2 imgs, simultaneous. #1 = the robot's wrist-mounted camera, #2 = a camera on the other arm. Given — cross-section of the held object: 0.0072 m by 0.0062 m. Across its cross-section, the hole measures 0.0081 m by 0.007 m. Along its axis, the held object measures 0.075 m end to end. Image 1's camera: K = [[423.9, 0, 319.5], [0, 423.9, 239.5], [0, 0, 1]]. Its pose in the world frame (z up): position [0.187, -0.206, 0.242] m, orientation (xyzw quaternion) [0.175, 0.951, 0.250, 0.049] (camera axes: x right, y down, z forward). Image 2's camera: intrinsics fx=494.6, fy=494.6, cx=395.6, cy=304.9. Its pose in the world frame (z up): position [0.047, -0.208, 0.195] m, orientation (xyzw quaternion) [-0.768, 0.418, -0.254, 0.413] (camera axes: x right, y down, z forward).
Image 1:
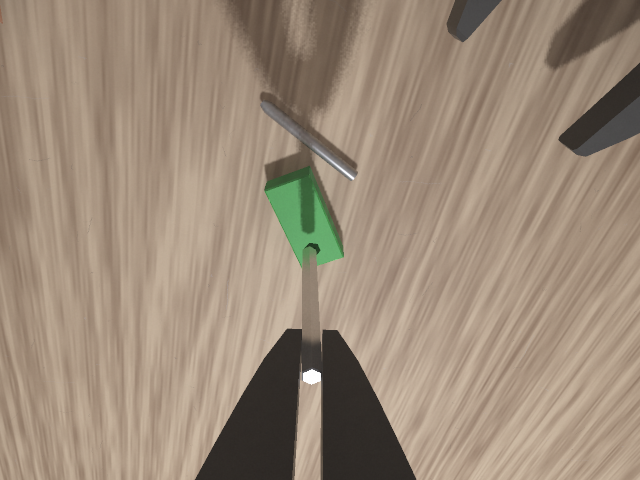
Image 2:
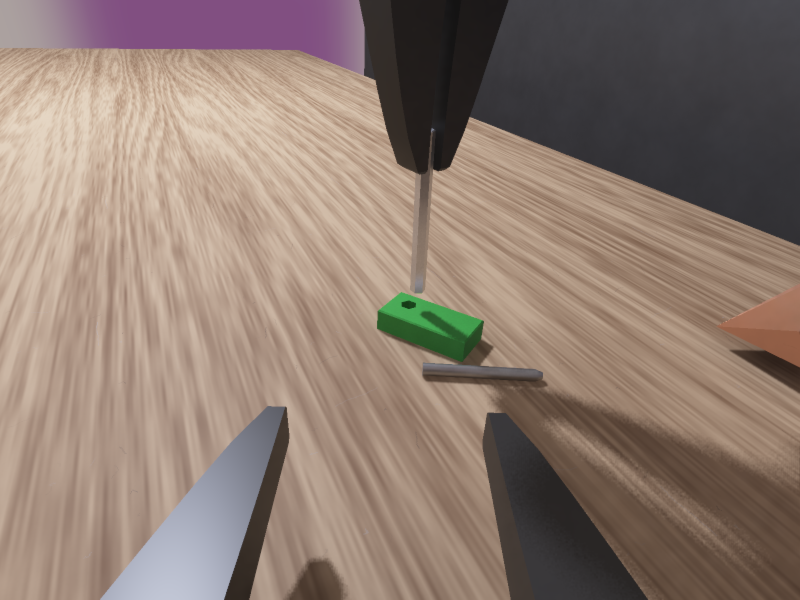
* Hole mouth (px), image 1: (312, 249)
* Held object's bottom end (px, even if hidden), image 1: (309, 252)
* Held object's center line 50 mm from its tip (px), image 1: (310, 324)
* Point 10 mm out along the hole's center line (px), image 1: (311, 260)
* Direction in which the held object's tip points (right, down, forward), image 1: [-0.03, -0.48, 0.88]
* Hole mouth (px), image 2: (408, 304)
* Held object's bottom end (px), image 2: (417, 290)
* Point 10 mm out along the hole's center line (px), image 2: (410, 287)
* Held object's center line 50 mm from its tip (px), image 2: (423, 189)
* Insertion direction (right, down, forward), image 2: [-0.05, 0.85, 0.53]
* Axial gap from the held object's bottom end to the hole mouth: 9.8 mm
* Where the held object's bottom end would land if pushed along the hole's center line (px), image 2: (416, 307)
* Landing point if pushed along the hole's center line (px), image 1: (309, 241)

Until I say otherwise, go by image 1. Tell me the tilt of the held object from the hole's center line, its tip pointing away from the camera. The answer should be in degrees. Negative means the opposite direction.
+1

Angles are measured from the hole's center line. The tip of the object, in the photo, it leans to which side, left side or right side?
left

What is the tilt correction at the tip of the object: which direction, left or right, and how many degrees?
Right, 2°

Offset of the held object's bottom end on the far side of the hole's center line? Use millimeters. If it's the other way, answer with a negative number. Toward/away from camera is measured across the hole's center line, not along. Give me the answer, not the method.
-4.1

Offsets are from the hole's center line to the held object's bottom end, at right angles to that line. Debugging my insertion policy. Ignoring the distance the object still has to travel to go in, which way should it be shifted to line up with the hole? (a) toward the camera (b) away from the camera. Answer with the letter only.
b

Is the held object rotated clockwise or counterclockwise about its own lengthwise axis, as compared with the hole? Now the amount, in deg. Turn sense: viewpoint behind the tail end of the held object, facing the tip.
Clockwise, 23 degrees
